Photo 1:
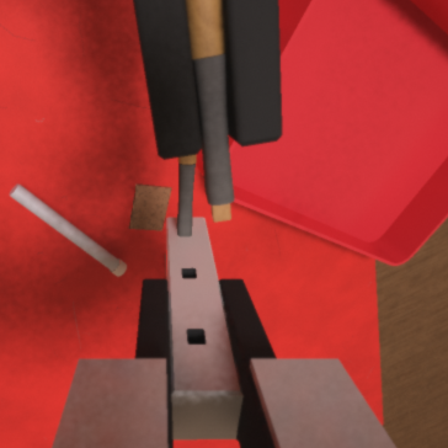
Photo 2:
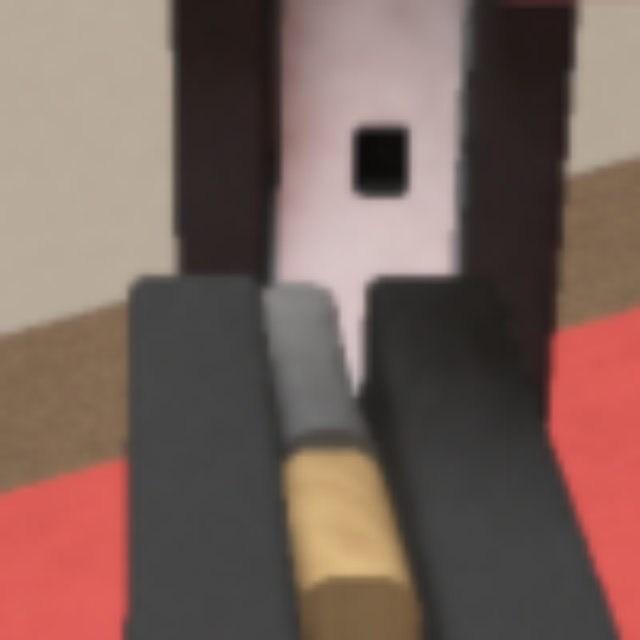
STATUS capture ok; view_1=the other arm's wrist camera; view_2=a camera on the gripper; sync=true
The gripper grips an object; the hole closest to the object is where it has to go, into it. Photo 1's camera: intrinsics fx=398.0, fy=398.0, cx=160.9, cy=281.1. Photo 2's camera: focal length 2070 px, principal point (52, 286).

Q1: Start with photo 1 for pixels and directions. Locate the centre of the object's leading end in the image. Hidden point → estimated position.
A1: (221, 216)

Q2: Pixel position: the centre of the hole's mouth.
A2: (196, 336)

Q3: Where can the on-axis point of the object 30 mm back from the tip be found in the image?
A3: (207, 56)

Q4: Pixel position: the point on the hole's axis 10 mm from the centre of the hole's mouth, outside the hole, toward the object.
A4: (198, 304)

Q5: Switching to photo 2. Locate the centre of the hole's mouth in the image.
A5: (381, 161)

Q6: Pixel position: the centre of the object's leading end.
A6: (290, 334)

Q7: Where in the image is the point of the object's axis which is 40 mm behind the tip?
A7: (344, 602)

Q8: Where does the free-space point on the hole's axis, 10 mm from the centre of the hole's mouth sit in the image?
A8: (373, 193)

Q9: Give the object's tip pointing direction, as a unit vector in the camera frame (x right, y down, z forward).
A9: [0.04, -0.30, 0.95]

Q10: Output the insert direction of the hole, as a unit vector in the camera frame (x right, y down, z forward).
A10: [0.21, -0.30, 0.93]

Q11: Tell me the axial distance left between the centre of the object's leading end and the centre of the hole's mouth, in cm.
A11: 3.00 cm

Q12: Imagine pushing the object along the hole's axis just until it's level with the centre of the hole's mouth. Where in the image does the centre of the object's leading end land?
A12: (327, 215)

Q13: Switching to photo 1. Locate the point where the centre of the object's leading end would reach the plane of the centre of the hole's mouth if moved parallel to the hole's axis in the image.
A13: (211, 324)

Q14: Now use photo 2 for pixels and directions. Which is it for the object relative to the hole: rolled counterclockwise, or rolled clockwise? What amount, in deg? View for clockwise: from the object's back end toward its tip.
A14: 0 deg

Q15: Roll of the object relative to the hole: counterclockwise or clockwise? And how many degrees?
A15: 0 deg

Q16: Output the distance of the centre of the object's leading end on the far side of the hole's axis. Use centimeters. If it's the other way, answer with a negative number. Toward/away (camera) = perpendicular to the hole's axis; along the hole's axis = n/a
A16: 0.54

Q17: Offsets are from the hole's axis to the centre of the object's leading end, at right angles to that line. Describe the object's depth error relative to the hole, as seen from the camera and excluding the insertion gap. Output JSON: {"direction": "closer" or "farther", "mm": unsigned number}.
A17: {"direction": "farther", "mm": 5.4}

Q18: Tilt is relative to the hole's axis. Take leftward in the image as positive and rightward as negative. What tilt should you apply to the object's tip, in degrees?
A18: -9°

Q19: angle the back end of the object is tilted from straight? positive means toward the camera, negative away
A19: +2°

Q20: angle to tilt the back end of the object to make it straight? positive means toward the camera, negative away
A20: -2°

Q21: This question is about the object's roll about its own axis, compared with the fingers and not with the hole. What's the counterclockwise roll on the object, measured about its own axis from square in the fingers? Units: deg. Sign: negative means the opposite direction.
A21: 0
